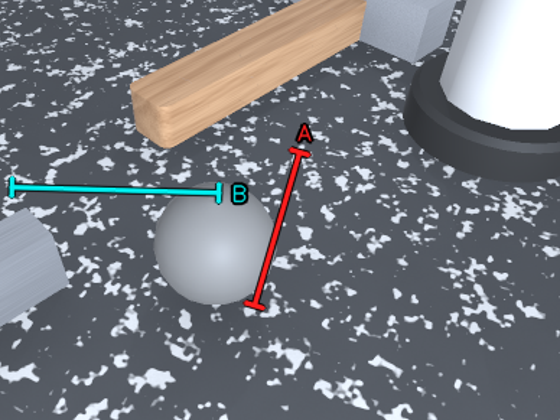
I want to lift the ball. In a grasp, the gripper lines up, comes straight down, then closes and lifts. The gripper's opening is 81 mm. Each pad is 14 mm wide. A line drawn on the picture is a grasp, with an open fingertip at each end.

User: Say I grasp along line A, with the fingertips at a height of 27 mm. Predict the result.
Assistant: A finger catches its edge, and pushes it aside.
